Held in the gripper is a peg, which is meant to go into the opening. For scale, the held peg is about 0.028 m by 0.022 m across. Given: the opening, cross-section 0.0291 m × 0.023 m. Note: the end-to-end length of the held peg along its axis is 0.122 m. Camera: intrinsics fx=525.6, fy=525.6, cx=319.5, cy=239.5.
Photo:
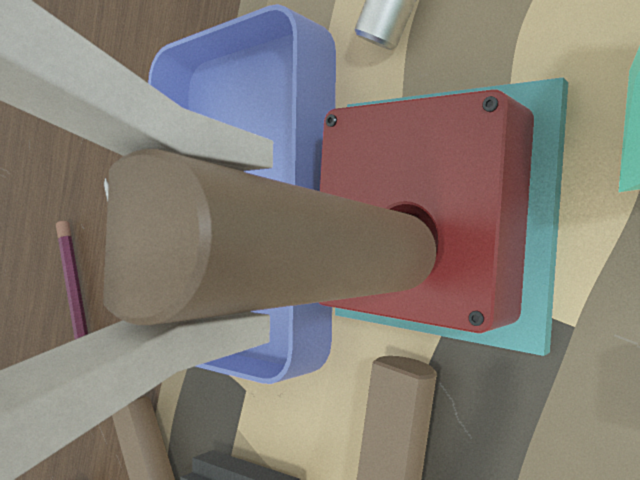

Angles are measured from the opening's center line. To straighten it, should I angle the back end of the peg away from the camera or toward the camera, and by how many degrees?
Away from the camera, 11.2 degrees
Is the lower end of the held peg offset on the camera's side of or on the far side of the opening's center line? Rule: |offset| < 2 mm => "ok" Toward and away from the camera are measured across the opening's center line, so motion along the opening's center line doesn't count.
camera's side
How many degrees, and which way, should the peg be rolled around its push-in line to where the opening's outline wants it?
2.9° clockwise.
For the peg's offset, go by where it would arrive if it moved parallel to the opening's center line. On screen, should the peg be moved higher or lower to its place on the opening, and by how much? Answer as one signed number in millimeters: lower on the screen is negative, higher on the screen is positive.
+4.2 mm
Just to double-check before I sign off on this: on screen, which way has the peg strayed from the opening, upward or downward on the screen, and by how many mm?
Downward, 4.2 mm
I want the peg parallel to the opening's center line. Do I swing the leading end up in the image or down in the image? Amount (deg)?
up, 1.5 deg
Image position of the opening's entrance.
(403, 240)
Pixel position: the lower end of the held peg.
(398, 252)
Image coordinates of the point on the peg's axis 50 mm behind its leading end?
(338, 248)
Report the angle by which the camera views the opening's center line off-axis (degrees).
30.2 deg
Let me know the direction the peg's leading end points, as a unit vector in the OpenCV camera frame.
[0.47, 0.04, 0.88]
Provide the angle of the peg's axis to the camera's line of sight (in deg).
19.5 deg
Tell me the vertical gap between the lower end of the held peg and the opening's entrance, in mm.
14.0 mm
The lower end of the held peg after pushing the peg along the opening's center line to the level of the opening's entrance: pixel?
(417, 252)
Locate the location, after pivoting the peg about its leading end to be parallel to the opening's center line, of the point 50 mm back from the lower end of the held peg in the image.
(309, 252)
